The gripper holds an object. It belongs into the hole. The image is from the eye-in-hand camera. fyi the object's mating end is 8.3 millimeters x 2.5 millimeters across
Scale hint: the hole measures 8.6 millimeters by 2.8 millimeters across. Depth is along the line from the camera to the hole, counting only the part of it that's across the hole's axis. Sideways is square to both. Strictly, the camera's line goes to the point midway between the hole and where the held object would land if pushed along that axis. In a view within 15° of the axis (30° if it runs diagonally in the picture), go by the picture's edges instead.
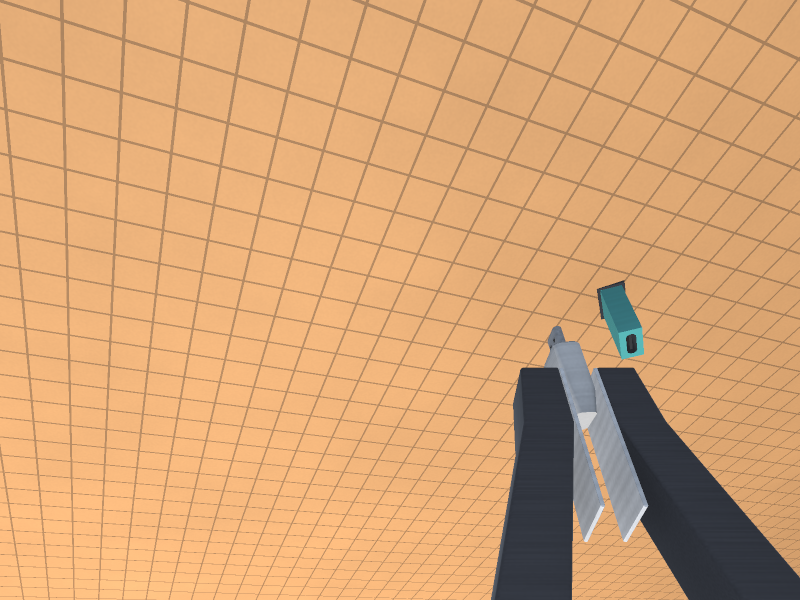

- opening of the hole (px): [631, 343]
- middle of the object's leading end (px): [553, 333]
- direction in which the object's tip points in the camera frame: [-0.09, -0.78, 0.62]
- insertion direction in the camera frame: [-0.02, -0.68, 0.73]
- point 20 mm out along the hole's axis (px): [657, 400]
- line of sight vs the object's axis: 58.6°
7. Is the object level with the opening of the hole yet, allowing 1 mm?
yes
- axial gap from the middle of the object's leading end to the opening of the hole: 0.8 mm
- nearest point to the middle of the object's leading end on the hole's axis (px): [632, 345]
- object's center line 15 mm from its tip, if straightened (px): [566, 375]
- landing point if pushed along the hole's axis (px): [553, 331]
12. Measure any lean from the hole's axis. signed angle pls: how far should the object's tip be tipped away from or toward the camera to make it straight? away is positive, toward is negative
+9.7°
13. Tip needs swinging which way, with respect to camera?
Away from the camera.
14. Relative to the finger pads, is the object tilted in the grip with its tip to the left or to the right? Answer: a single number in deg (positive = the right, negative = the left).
-4.9
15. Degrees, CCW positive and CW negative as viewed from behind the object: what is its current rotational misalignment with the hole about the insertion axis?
-19.8°
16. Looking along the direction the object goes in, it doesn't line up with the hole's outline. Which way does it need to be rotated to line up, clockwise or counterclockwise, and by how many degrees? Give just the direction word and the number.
counterclockwise 19.8
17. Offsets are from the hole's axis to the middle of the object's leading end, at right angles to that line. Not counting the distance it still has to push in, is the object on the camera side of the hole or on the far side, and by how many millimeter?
On the camera side, 15.6 mm.
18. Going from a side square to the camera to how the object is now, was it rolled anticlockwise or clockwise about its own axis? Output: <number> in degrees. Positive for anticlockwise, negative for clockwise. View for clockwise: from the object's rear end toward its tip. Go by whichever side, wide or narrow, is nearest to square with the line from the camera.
-22.6
